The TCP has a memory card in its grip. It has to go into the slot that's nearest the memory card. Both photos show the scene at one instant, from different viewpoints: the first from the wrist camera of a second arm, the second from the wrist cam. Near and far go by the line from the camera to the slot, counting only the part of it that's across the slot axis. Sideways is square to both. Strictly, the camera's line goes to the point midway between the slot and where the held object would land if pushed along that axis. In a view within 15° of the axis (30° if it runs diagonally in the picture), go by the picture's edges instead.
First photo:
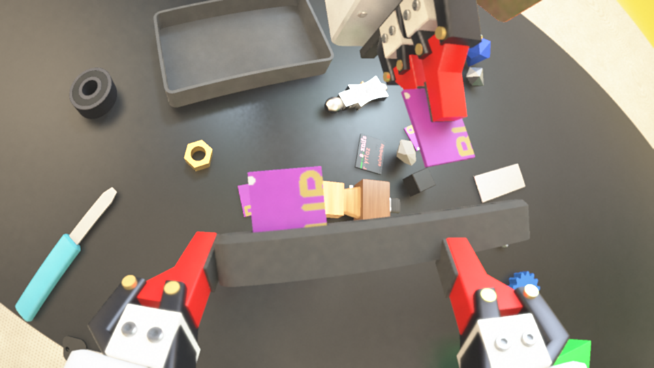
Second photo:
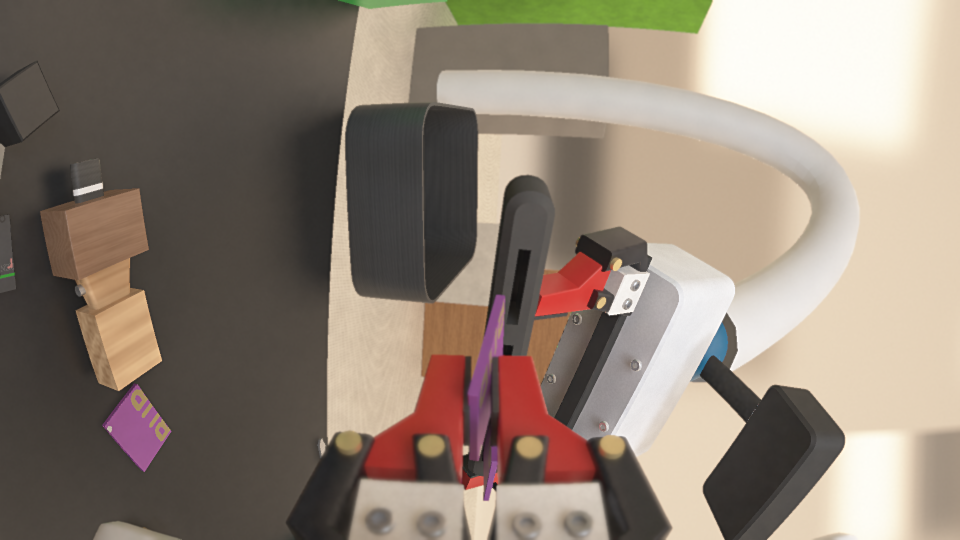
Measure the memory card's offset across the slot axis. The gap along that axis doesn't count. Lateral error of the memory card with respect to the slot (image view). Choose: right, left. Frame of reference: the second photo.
Left

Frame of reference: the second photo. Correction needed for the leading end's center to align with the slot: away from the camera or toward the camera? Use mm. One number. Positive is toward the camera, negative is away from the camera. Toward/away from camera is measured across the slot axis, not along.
1

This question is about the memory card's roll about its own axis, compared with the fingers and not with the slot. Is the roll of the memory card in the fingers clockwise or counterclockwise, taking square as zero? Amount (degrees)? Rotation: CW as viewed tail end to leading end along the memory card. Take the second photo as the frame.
counterclockwise, 1°

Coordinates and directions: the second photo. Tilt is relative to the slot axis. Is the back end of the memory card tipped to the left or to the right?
left

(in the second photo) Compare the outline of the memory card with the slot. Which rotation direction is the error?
Counterclockwise

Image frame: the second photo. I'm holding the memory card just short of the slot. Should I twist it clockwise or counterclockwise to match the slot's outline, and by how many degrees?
Clockwise, 5 degrees.

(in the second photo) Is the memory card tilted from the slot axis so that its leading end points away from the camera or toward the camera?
toward

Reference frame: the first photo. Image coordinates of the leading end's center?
[451, 162]

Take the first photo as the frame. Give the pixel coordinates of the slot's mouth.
[468, 206]

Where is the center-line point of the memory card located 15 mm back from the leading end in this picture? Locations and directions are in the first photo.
[439, 126]

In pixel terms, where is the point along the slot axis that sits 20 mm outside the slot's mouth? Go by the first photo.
[463, 154]

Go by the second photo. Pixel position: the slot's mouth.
[518, 288]

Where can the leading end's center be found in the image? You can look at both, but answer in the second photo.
[499, 331]

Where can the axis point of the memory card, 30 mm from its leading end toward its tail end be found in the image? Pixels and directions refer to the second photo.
[475, 423]

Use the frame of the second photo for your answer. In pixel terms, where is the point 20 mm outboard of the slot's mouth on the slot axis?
[522, 330]

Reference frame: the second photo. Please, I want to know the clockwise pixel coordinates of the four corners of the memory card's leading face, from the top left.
[496, 294], [505, 295], [502, 364], [494, 363]

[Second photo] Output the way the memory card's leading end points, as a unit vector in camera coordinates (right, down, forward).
[0.20, -0.57, 0.80]

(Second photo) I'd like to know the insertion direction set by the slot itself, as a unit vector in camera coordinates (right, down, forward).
[0.01, -0.49, 0.87]

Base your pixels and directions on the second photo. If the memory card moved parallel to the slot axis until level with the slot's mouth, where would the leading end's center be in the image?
[498, 294]

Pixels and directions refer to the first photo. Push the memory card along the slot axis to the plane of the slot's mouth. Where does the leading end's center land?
[455, 207]

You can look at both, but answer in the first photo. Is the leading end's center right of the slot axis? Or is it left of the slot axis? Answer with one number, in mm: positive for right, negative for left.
-5
